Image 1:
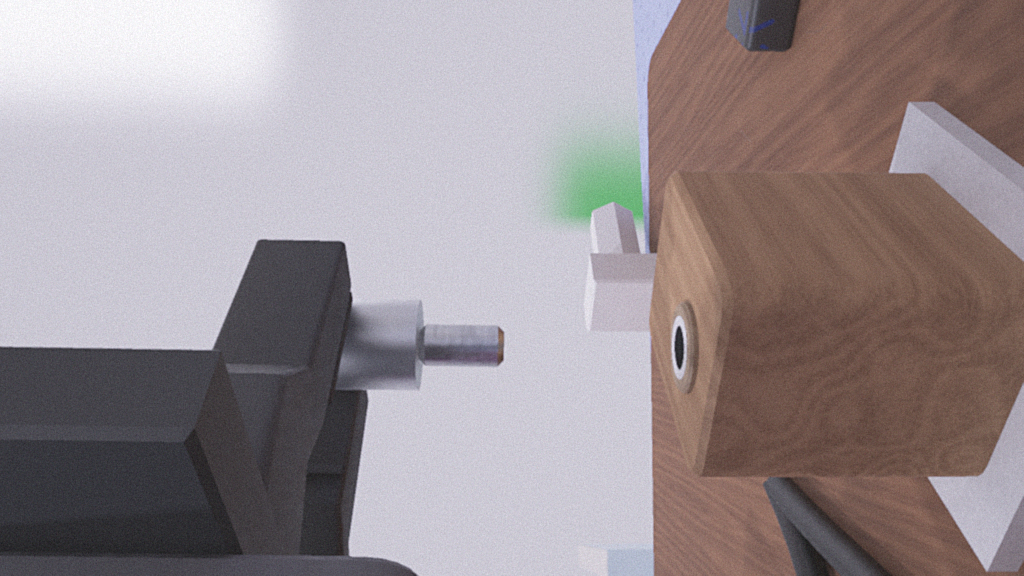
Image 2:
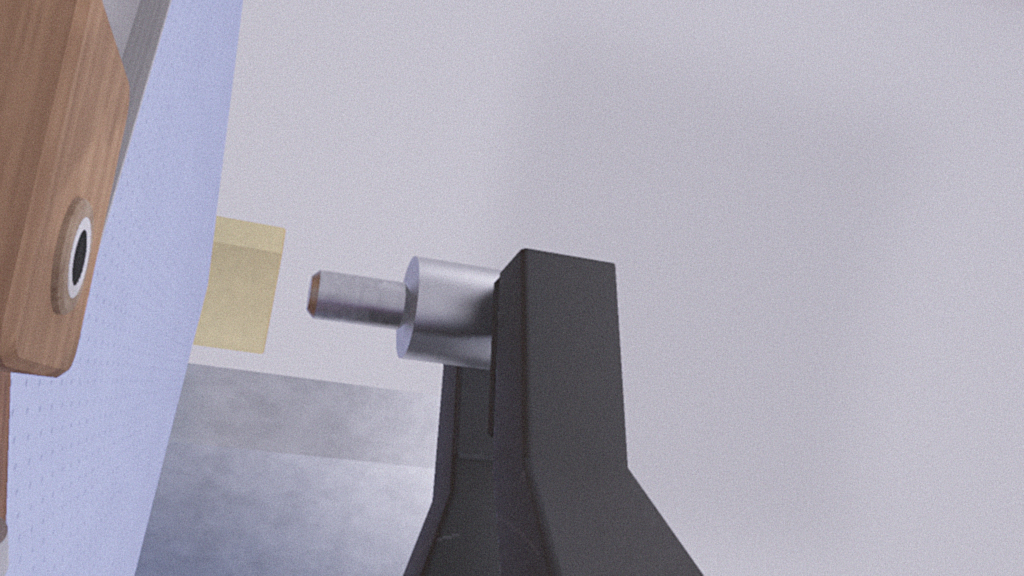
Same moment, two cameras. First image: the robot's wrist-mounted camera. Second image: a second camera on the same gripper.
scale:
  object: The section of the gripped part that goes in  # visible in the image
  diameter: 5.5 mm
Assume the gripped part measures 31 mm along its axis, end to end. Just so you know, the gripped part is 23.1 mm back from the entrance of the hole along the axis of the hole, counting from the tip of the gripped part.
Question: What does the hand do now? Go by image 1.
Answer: It's lined up and straight, so slide it straight in.

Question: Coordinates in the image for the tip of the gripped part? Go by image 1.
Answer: (504, 346)

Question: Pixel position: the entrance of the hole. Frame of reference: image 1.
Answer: (679, 347)

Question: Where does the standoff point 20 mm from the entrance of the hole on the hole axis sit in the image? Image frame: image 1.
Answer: (527, 347)

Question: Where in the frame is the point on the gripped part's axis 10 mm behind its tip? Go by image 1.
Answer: (427, 345)

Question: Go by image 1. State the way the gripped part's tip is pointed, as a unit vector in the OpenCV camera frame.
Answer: [1.00, 0.02, 0.02]

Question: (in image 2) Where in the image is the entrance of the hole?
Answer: (79, 257)

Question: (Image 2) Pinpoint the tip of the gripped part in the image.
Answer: (308, 293)

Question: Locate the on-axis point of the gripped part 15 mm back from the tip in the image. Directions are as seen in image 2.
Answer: (441, 311)

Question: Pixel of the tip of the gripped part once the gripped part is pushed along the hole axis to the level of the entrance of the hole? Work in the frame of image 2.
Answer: (79, 256)

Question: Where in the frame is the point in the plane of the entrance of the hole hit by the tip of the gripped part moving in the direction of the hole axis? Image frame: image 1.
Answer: (679, 346)

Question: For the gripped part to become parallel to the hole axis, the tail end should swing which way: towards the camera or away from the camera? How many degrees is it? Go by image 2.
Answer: 0°
